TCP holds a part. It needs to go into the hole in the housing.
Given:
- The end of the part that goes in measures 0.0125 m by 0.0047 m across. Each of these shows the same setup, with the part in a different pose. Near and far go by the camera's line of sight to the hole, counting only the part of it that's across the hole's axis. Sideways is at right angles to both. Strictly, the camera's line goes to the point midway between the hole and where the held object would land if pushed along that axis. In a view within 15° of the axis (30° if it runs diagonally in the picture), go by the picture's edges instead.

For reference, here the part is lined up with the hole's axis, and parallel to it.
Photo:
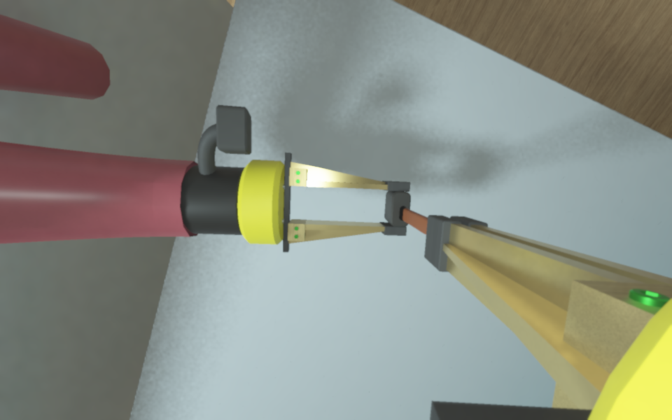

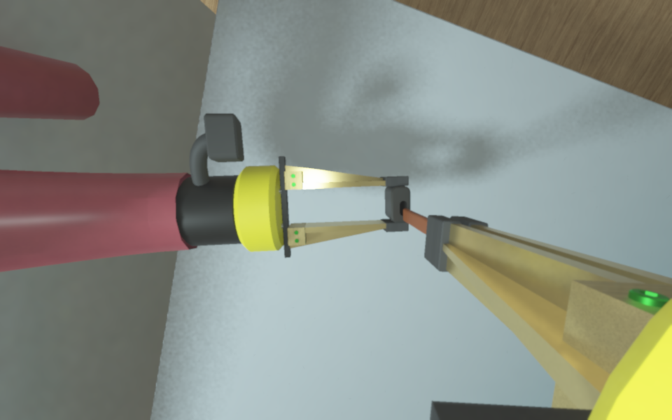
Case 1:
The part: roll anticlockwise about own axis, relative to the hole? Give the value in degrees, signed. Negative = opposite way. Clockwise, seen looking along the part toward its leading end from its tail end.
0.6

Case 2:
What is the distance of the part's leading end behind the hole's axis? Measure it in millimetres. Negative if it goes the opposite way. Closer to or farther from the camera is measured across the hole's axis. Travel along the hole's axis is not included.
3.2

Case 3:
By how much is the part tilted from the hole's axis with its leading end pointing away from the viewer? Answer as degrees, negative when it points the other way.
0.0

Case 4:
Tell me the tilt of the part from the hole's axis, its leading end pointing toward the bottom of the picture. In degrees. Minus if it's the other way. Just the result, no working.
0.0
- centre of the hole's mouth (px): [403, 208]
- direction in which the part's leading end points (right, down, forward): [0.02, -0.12, 0.99]

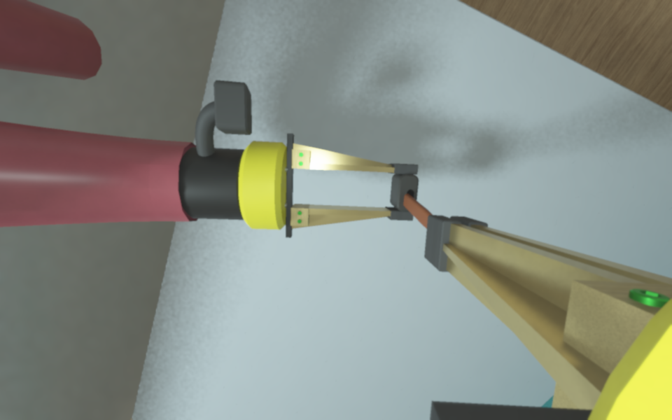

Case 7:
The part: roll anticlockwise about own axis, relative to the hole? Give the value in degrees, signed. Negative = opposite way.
0.0

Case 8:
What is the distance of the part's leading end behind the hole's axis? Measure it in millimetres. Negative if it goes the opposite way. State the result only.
-3.3

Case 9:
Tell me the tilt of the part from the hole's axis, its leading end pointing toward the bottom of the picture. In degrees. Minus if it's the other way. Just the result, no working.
-5.7
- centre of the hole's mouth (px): [410, 197]
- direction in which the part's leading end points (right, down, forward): [0.02, -0.27, 0.96]

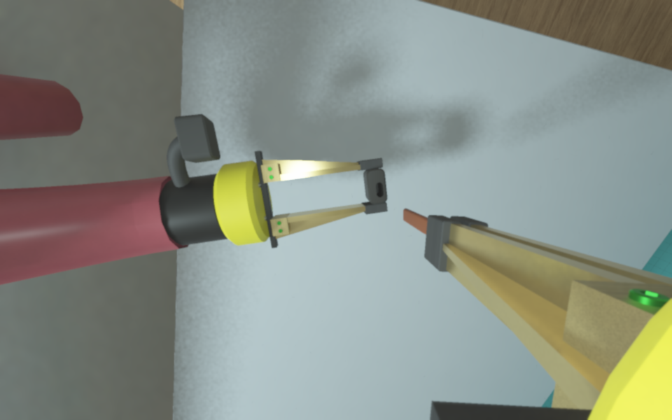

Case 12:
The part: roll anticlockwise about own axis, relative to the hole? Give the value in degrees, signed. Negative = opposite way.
-6.7

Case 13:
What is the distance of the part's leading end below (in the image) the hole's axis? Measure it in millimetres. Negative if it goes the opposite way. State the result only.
22.3

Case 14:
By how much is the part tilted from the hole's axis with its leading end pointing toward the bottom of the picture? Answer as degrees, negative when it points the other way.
2.1

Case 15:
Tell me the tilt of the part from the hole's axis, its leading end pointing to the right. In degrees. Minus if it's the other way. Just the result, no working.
-0.1
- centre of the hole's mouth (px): [379, 189]
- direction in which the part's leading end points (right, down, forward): [0.02, -0.12, 0.99]

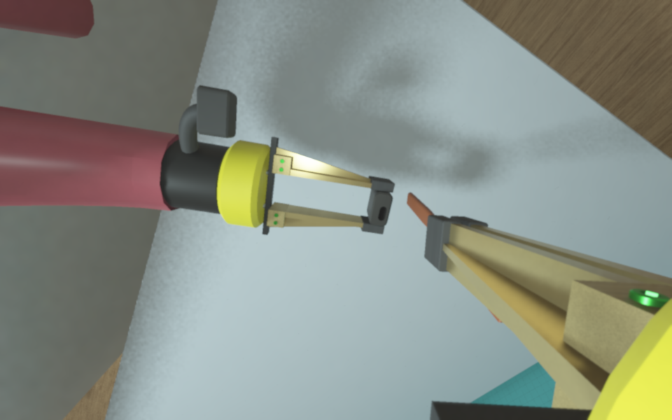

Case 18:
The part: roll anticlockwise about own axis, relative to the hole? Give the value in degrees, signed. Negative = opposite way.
7.3

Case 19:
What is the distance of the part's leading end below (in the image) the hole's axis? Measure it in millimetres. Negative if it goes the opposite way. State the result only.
-18.1

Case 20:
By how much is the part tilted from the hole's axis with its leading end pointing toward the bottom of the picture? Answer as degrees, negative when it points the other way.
-0.1

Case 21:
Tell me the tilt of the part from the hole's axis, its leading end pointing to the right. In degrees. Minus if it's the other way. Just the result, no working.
0.1
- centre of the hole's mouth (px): [382, 213]
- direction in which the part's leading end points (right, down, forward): [0.05, -0.28, 0.96]

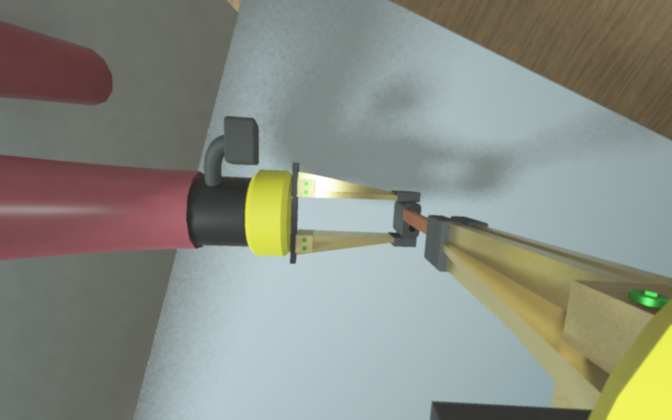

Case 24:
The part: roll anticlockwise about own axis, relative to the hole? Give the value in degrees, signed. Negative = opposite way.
6.1

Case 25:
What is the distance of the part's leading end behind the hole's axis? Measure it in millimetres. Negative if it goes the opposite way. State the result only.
-12.3

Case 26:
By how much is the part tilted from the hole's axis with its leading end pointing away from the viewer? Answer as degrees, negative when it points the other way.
0.0

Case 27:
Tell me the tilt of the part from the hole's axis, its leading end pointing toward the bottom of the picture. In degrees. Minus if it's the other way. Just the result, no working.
0.0
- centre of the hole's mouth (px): [413, 224]
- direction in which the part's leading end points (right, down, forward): [0.02, -0.12, 0.99]

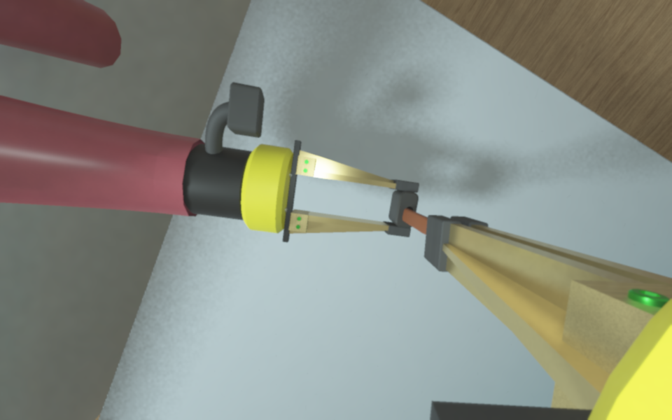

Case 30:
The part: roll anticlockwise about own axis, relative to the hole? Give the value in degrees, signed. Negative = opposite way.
-2.1

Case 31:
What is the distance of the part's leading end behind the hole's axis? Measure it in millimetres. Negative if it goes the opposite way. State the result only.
-4.0

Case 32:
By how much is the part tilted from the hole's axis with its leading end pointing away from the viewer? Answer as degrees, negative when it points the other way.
0.0

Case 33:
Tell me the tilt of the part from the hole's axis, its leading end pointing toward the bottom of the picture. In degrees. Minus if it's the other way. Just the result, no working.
0.0
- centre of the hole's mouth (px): [408, 214]
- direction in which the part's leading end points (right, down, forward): [0.02, -0.12, 0.99]

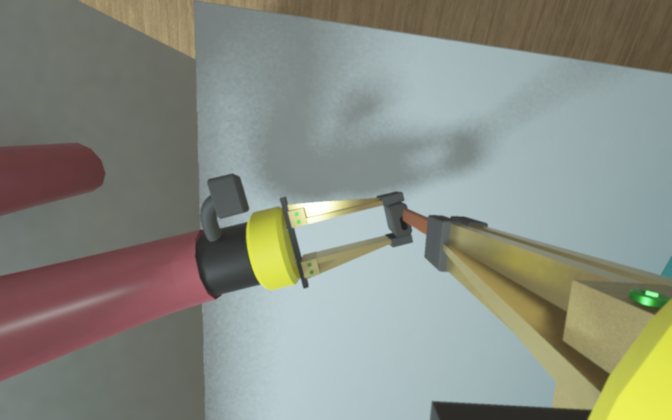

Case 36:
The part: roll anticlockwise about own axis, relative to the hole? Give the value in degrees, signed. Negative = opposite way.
-16.0

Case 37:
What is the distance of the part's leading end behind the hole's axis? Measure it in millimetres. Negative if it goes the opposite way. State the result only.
-8.8

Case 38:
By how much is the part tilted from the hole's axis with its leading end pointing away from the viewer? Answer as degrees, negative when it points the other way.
0.0

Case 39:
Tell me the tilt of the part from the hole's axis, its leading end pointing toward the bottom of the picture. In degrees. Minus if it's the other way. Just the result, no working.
0.0
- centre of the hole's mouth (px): [403, 223]
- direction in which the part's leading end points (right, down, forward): [0.02, -0.12, 0.99]
